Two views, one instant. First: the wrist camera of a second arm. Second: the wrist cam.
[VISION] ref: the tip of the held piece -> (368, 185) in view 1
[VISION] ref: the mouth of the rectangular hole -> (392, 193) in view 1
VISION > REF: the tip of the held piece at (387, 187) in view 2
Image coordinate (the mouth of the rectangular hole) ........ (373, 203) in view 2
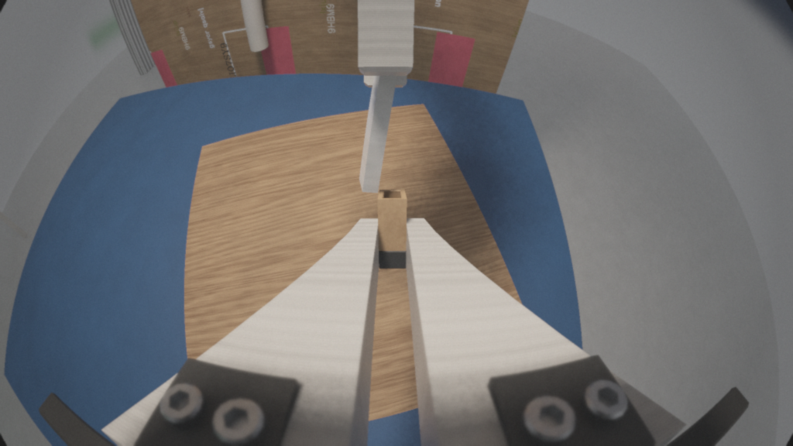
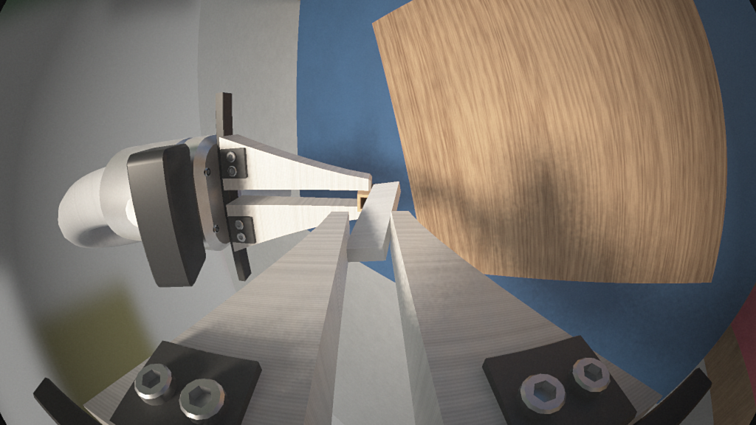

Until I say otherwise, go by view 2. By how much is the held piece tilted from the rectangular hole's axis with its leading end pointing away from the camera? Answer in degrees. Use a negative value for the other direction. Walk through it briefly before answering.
Leading end at (387, 187)
50 mm back along its center line: (366, 249)
If it were straight, that would be at (397, 228)
The difference has a component of 18.7 px further from the camera
At about 2.87 px/mm, that's 18.7 / 2.87 = 6.5 mm
Its back end leans asin(6.5 / 50) = 7° that way, so its leading end points nearer to the camera
=> -7

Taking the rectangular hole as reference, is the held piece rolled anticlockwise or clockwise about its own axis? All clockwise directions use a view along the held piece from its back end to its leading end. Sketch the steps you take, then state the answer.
Across its leading end, its midline runs from (374, 189) to (399, 186)
Matched to the rectangular hole, that would run from (374, 186) to (400, 189)
So it's rolled about 12° anticlockwise
=> anticlockwise

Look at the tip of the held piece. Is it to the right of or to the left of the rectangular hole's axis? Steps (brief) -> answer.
Leading end at (387, 187), rectangular hole at (373, 203)
Gap along the axis ≈ 1.8 mm
Pushed straight in, it lands at (386, 187)
Its miss has a component of 15.6 px to the right
Scale that way ≈ 2.02 px/mm
Offset = 15.6 / 2.02 = 7.7 mm
=> right

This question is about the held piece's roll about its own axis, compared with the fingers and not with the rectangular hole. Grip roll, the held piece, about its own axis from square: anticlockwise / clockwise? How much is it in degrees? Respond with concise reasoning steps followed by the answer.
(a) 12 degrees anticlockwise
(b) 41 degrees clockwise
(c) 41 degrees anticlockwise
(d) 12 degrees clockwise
Across its leading end, its midline runs from (374, 189) to (399, 186)
Square in the fingers, that would run from (374, 187) to (400, 188)
So it's rolled about 12° anticlockwise
=> a

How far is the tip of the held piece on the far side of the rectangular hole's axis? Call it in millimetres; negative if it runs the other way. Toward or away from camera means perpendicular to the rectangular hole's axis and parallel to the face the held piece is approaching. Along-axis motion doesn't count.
-7.4

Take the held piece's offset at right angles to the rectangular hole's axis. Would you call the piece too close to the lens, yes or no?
Yes
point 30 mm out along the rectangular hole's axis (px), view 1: (391, 103)
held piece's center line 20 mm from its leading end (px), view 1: (376, 130)
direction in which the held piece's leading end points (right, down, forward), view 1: [-0.17, 0.87, 0.47]
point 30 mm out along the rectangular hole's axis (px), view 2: (374, 226)
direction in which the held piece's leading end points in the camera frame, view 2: [0.16, -0.48, 0.86]
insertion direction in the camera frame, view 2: [-0.03, -0.33, 0.94]
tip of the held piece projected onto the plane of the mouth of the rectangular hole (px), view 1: (368, 190)

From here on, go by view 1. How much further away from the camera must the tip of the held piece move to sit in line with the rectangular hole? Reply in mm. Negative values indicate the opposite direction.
-6.8

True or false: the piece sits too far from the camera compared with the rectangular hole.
True
